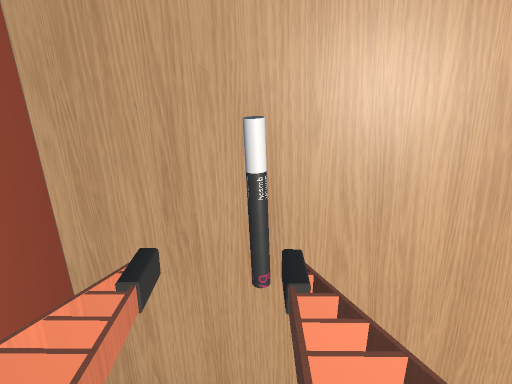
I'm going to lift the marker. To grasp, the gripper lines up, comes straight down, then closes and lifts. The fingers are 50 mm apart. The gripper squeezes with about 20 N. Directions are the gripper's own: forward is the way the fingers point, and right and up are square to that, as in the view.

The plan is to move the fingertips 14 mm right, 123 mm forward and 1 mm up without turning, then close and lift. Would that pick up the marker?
No

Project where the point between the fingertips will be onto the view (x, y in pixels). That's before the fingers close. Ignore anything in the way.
(256, 175)

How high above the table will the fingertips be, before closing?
15 mm

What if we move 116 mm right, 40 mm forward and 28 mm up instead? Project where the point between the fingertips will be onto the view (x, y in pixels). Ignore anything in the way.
(462, 172)

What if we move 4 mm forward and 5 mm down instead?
(222, 267)
